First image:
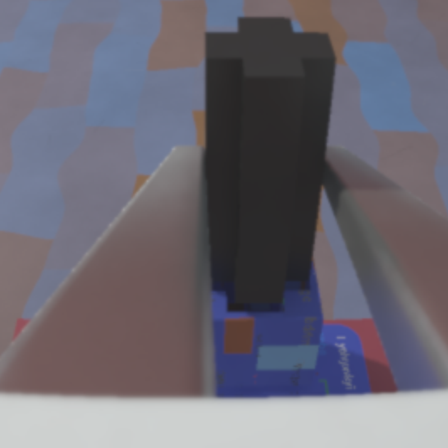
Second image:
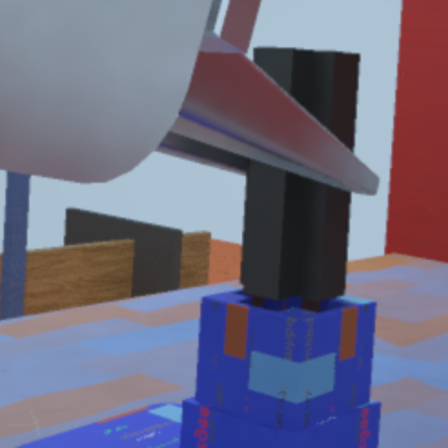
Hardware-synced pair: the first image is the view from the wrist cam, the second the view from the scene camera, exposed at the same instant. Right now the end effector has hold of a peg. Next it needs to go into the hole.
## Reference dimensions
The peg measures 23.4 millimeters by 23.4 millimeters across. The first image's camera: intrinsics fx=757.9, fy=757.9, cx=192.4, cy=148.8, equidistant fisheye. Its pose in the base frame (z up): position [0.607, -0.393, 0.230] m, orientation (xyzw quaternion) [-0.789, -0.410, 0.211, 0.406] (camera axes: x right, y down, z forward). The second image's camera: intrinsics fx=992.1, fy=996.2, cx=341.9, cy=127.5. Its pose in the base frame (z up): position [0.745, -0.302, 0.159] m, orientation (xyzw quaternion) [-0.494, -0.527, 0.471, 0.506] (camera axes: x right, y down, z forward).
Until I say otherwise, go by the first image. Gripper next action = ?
It's lined up and straight, so slide it straight in.

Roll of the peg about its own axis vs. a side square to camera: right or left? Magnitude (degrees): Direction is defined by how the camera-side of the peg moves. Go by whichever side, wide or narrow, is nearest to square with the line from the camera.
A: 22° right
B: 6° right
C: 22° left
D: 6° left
B
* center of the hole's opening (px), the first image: (252, 271)
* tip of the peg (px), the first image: (255, 265)
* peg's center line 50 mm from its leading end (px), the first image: (267, 72)
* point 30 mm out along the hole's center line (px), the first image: (259, 166)
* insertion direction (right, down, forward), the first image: [0.00, 0.81, 0.58]
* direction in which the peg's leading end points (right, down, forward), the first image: [0.01, 0.81, 0.58]
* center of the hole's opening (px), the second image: (290, 298)
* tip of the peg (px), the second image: (291, 289)
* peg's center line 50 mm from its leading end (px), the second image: (305, 75)
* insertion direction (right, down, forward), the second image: [-0.07, 1.00, 0.04]
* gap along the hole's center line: 2 mm
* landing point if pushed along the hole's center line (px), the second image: (291, 299)
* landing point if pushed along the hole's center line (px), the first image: (255, 272)
